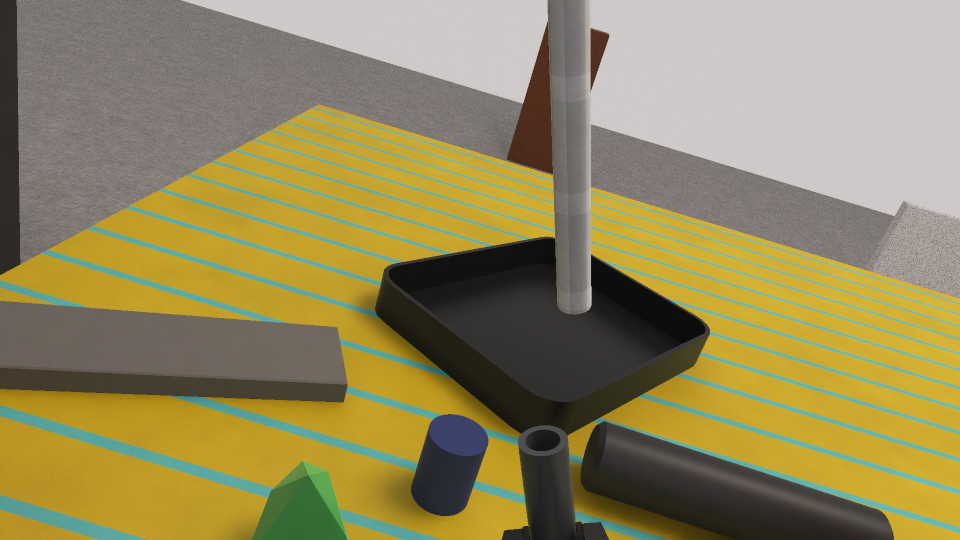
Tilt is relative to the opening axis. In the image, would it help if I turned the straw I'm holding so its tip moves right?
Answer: Yes
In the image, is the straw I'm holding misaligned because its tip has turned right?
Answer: No
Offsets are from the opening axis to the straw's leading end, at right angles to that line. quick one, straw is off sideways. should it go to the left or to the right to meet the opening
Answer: to the left
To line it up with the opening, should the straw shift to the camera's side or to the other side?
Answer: the other side
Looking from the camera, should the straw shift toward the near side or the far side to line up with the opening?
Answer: Far side
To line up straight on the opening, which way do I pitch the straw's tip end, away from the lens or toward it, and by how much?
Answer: Toward the lens, 9°
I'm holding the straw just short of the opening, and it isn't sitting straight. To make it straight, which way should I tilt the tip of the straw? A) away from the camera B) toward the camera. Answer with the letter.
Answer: B
